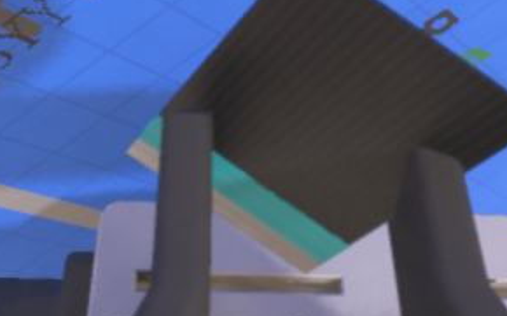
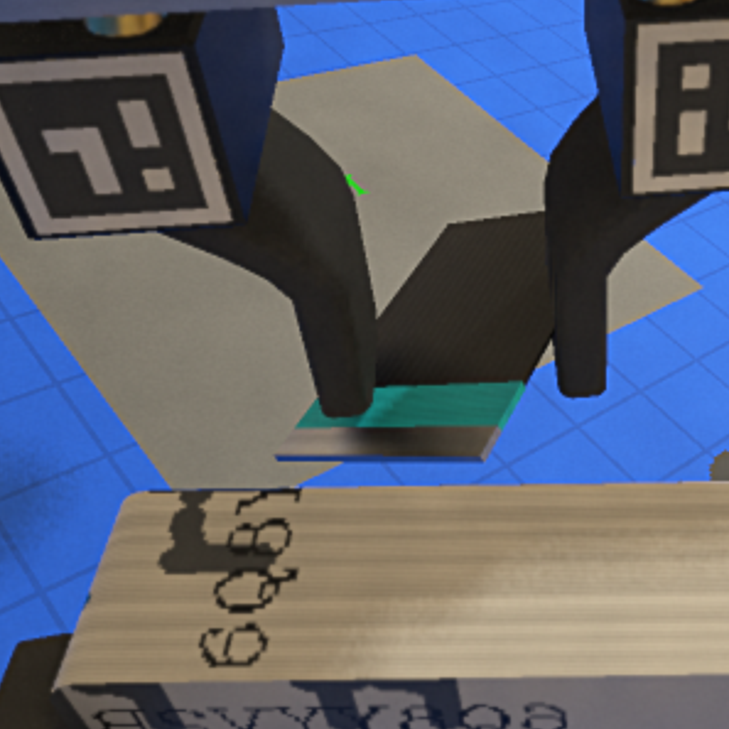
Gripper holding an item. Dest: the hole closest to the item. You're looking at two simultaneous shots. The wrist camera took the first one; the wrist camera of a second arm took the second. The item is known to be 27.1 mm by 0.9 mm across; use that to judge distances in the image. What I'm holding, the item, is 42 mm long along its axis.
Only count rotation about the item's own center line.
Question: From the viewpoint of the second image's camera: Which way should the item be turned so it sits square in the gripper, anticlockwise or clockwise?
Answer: Clockwise
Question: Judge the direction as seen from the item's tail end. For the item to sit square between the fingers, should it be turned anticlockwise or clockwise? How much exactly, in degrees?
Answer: 23.0 degrees anticlockwise
